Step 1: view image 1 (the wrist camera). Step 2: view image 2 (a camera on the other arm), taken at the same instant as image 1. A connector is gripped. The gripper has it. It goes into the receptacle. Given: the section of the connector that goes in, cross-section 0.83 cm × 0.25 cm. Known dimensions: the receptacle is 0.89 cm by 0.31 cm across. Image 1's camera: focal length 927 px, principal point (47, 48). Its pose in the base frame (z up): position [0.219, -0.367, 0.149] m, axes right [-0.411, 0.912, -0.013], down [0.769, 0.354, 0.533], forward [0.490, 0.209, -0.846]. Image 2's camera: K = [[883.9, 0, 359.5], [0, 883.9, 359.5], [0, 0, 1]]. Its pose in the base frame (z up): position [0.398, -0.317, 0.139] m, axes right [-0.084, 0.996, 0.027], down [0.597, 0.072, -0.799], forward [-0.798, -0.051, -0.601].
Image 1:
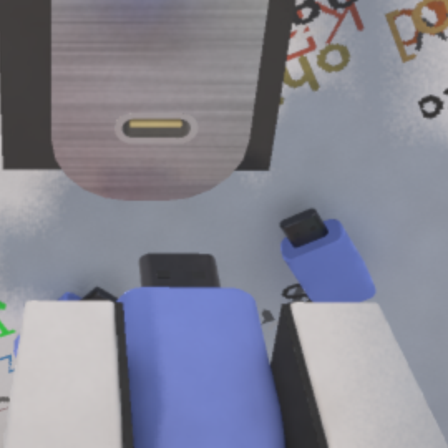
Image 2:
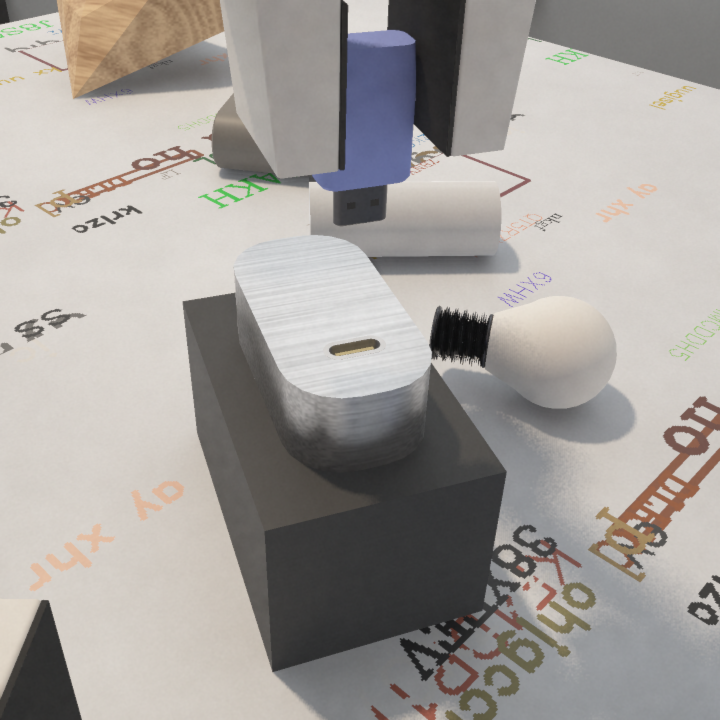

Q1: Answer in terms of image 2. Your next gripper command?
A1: It's lined up and straight, so guide it straight in.

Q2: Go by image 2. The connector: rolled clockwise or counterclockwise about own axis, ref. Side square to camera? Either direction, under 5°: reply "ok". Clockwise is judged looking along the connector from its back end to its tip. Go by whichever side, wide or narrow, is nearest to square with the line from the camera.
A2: Counterclockwise
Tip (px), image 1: (176, 260)
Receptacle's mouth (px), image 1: (156, 128)
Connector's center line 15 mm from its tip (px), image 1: (193, 376)
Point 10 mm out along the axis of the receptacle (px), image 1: (163, 178)
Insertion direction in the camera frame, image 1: [0.01, -0.53, 0.85]
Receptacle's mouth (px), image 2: (354, 347)
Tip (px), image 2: (359, 220)
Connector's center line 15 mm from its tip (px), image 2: (362, 124)
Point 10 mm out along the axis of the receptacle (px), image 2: (356, 296)
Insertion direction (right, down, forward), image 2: [-0.03, 0.80, 0.60]
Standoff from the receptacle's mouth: 23.5 mm
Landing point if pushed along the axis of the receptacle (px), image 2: (355, 347)
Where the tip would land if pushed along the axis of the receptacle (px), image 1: (157, 128)

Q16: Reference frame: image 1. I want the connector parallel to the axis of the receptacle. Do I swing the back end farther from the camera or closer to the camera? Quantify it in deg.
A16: 0°
